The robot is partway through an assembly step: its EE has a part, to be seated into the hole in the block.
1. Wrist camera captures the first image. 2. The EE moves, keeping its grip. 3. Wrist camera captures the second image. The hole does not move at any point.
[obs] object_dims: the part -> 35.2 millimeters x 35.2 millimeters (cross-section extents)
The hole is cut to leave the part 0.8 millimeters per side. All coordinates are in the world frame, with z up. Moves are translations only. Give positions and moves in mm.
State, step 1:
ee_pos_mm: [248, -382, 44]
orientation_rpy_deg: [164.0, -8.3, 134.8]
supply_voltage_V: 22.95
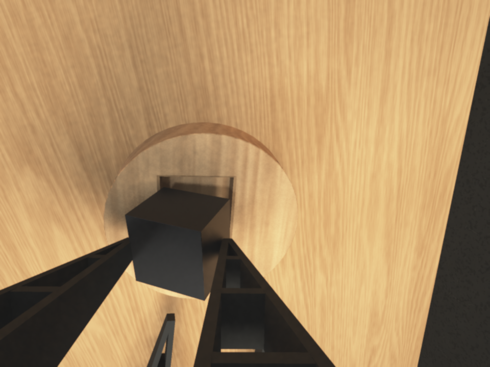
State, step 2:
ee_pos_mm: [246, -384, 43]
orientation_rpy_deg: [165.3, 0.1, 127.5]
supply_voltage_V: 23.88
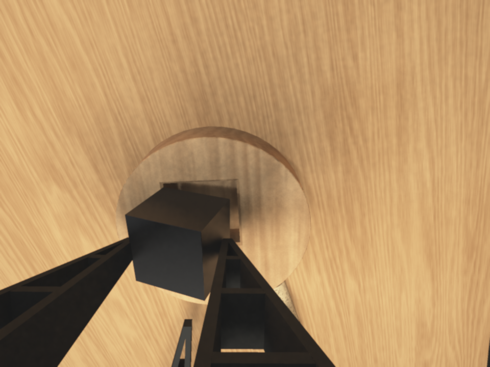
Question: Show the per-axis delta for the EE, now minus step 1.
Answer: [-2, -2, -1]
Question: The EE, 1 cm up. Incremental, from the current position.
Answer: [0, 0, 10]
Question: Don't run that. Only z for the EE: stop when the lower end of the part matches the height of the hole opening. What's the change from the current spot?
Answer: [0, 0, -7]
